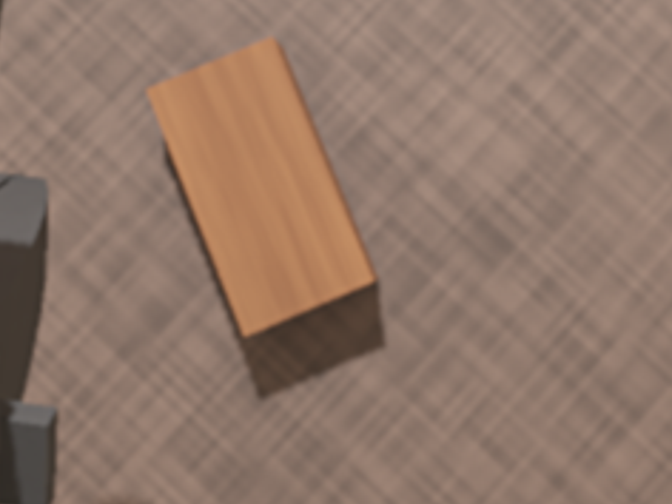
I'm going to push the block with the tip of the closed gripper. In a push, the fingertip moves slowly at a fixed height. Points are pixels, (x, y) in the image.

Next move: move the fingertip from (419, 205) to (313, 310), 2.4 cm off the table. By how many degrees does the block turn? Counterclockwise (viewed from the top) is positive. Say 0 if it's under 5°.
-32
